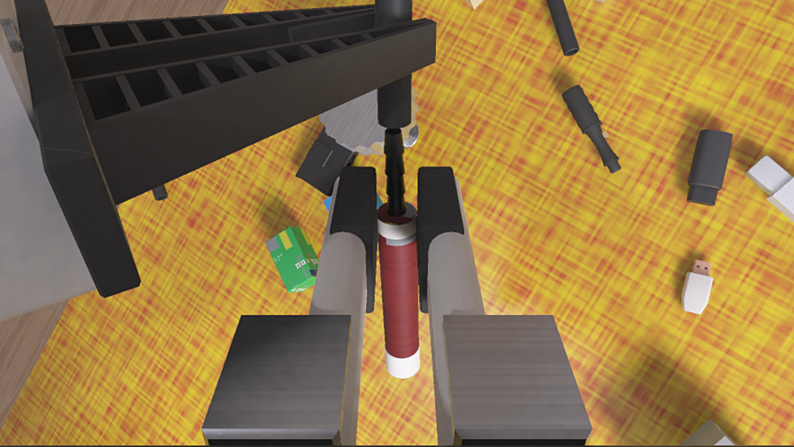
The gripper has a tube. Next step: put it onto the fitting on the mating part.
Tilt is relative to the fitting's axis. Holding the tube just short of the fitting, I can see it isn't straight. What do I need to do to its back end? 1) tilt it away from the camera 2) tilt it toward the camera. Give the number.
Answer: 2
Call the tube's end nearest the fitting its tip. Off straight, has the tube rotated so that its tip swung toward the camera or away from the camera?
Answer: Toward the camera
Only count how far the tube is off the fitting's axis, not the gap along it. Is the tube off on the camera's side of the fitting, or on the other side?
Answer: the other side
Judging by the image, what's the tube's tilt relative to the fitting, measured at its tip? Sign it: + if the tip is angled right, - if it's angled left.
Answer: -1.7°
